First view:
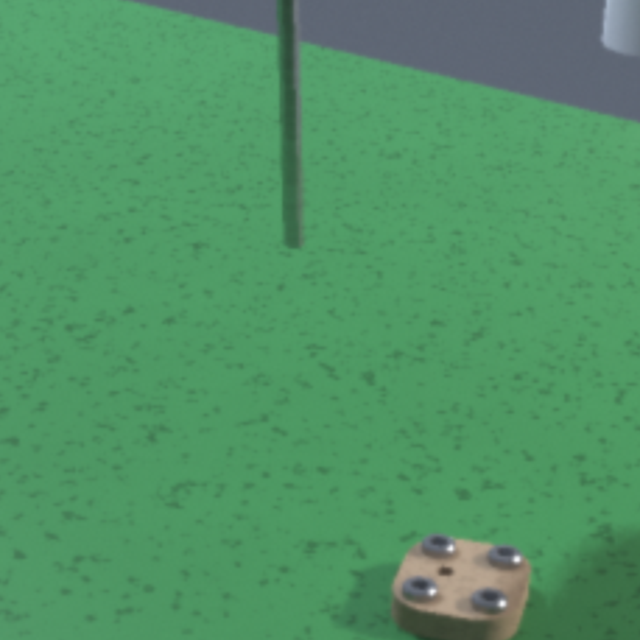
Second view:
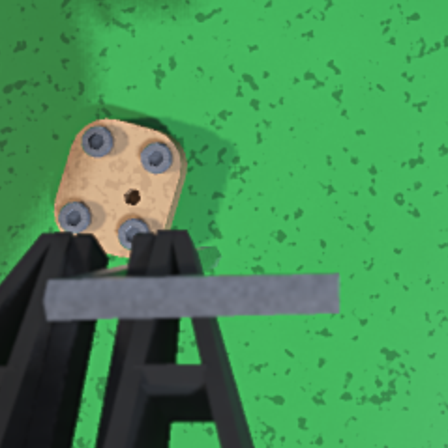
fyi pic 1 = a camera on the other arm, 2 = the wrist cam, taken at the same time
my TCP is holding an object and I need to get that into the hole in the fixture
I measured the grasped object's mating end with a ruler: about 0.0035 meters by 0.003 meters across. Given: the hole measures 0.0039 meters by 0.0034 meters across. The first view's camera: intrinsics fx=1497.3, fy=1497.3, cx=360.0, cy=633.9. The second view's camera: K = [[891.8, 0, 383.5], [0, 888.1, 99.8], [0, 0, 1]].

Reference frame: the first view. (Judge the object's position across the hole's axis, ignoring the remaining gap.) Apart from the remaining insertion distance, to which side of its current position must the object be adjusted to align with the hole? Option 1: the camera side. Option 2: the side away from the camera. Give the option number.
1
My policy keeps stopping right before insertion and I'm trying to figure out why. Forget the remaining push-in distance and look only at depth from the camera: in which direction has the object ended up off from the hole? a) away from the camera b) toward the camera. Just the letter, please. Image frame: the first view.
a
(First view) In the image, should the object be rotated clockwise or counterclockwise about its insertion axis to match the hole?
clockwise
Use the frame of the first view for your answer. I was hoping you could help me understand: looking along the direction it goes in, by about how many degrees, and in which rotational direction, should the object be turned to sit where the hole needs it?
16.8° clockwise
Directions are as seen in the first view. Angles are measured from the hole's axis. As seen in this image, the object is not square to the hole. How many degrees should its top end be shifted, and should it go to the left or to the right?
1.7 degrees, to the right
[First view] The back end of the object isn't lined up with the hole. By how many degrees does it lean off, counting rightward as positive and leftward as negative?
-1.7°
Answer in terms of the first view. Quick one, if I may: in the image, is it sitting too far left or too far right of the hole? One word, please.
left
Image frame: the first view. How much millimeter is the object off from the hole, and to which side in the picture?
29.9 mm to the left
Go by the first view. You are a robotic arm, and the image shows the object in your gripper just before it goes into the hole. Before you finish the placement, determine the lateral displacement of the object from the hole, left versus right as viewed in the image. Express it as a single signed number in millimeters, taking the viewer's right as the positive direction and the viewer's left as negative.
-29.9 mm
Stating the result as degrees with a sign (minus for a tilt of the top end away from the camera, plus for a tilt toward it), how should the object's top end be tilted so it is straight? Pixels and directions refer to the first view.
-3.0°
